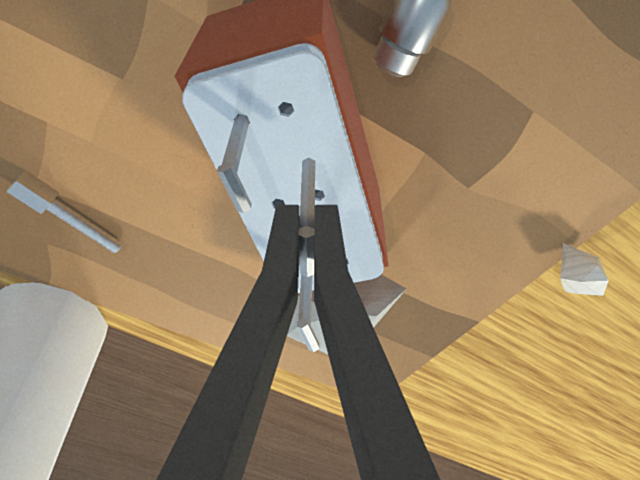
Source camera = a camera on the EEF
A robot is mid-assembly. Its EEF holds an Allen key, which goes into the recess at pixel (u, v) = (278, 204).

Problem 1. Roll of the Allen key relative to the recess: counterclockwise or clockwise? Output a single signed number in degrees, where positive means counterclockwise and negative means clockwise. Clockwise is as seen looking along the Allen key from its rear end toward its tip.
-16
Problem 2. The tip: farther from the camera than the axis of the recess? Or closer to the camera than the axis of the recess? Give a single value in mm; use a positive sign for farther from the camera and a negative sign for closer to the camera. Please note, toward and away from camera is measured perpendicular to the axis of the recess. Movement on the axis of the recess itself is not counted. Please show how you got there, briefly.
Tip at (308, 163), recess at (278, 204)
Gap along the axis ≈ 11.1 mm
Pushed straight in, it lands at (309, 146)
Its miss has a component of 60.8 px closer to the camera
Scale that way ≈ 2.17 px/mm
Offset = 60.8 / 2.17 = 28.0 mm
Final answer: -28.0
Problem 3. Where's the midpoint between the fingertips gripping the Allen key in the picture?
(307, 222)
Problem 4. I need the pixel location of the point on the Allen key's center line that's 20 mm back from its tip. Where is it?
(307, 198)
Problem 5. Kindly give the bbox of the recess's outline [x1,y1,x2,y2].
[271, 198, 285, 209]
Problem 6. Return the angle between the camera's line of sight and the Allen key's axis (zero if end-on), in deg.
34
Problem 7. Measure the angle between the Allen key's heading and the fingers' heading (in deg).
0
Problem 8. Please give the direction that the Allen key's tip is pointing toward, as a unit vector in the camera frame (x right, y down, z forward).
[0.00, -0.68, 0.73]
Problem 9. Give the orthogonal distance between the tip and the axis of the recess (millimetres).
29.6
